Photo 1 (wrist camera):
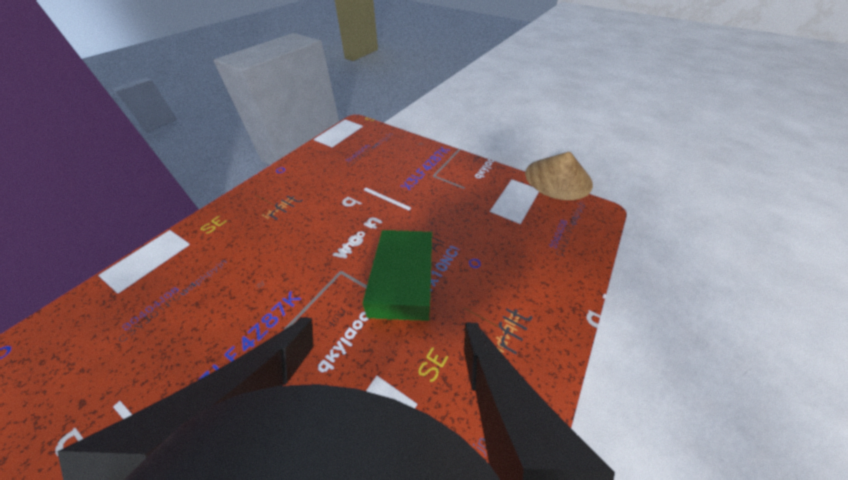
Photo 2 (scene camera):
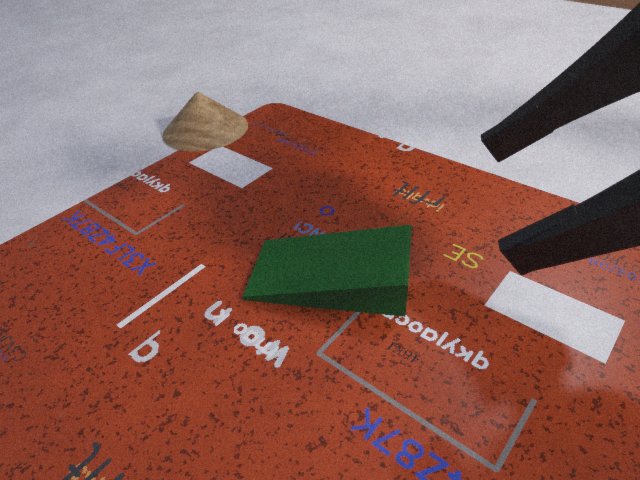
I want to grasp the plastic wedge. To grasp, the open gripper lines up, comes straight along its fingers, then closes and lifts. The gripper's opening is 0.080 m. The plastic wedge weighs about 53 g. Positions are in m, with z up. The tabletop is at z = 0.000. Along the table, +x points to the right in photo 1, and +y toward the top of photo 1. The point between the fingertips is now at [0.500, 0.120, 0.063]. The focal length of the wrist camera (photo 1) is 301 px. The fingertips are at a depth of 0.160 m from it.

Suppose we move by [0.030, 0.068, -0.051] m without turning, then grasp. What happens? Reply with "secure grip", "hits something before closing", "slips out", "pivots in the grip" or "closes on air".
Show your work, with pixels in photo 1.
Open fingertips: [387, 278] and [487, 281]
Their height above the table: 0.012 m
Way in: a finger hits the plastic wedge at [373, 301].
Answer: hits something before closing
